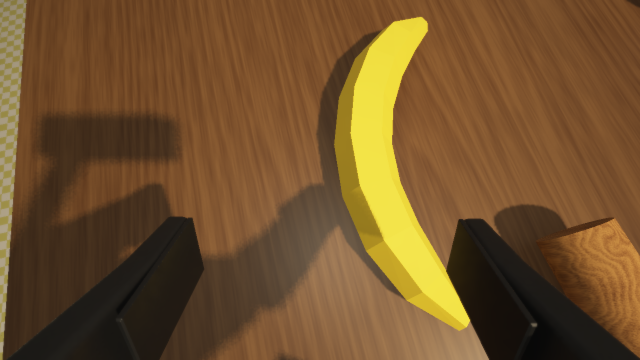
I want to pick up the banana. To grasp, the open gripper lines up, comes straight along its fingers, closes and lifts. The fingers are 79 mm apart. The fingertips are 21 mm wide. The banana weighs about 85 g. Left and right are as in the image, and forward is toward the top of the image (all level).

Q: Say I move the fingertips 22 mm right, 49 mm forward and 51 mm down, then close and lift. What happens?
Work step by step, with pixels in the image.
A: Open fingertips: (290, 160) and (442, 160)
Their height above the table: 14 mm
Way in: clear.
The fingers overlap it by 28 mm from their tips.
Width at the pads: 32 mm
Once gripped, the pads press on it about 15° from head-on.
Weight: about 85 g
Center of mass: (382, 144)
The pads can hold that.
Answer: It's held firmly, and lifts cleanly.

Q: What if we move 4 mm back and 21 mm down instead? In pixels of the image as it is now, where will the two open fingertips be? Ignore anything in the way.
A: (219, 261) and (430, 263)

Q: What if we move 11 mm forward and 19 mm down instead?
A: (221, 221) and (428, 223)

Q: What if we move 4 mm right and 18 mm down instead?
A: (227, 249) and (442, 251)

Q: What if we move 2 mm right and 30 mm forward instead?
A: (216, 155) and (446, 156)

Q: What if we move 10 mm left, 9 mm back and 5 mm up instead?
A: (154, 272) and (426, 275)
